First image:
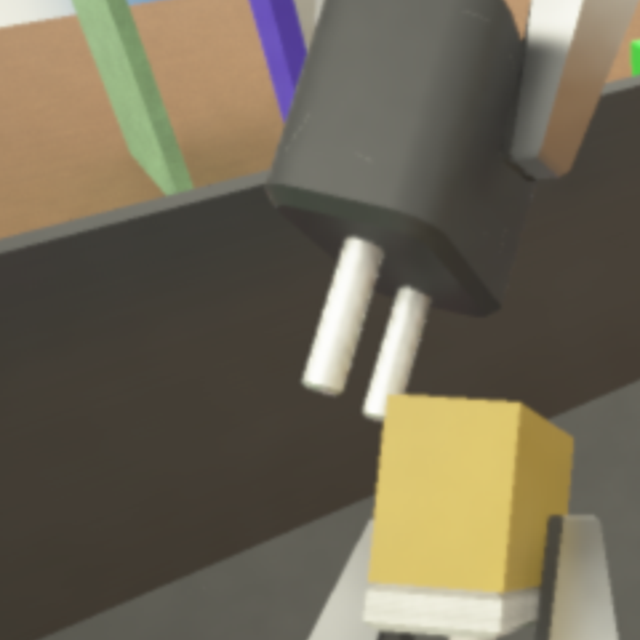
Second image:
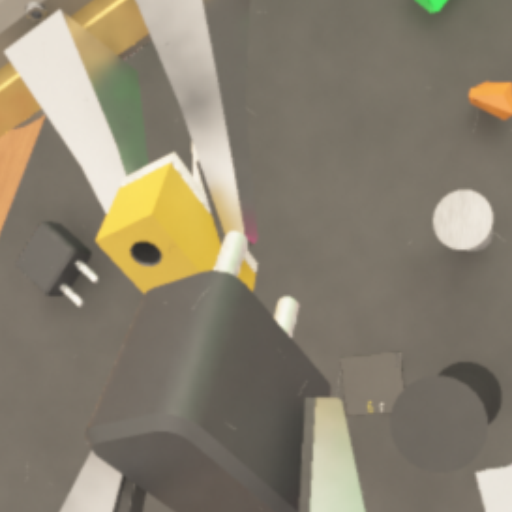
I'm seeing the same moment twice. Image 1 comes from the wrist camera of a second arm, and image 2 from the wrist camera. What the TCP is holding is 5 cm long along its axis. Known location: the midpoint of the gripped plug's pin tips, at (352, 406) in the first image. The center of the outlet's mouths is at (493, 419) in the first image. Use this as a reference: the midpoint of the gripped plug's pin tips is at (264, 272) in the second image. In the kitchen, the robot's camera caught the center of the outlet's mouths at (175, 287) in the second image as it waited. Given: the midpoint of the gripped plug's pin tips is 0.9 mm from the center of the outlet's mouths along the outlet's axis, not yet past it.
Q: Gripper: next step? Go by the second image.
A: Swing the gripped plug's tail end 4.9° to the right and 8.6° toward the viewer, pivoting on its tip. Shift the gripped plug 17 mm to the left and 10 mm away from the viewer. Then slide it straight in.

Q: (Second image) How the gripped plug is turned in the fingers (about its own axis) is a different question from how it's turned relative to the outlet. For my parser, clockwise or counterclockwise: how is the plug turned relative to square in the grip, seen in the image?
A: counterclockwise

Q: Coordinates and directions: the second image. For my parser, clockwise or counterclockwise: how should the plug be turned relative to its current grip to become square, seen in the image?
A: clockwise
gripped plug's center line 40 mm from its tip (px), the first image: (439, 111)
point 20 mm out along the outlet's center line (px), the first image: (508, 255)
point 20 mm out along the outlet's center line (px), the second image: (156, 355)
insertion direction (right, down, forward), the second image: [0.01, -0.72, 0.70]
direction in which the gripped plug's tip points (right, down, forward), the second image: [0.13, -0.79, 0.60]
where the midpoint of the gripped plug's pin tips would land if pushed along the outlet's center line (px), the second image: (264, 269)
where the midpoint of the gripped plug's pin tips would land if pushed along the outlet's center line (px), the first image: (351, 413)

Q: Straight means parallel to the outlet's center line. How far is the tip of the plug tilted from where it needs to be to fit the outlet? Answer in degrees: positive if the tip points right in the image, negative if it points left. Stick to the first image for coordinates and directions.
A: -9.9°

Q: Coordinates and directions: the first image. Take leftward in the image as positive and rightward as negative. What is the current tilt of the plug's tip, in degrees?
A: 9.9°
